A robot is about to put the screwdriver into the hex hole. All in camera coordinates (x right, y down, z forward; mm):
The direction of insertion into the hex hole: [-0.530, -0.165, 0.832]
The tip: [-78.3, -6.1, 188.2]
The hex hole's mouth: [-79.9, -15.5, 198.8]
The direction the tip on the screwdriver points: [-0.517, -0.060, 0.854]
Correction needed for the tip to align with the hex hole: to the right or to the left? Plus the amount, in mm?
5.1 mm right

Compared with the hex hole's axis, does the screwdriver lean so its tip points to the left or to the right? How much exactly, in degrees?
0.7° right

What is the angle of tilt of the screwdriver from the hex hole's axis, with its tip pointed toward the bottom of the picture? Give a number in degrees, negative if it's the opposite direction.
6.2

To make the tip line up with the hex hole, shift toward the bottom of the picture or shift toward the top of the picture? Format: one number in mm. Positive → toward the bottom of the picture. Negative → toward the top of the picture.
-7.1
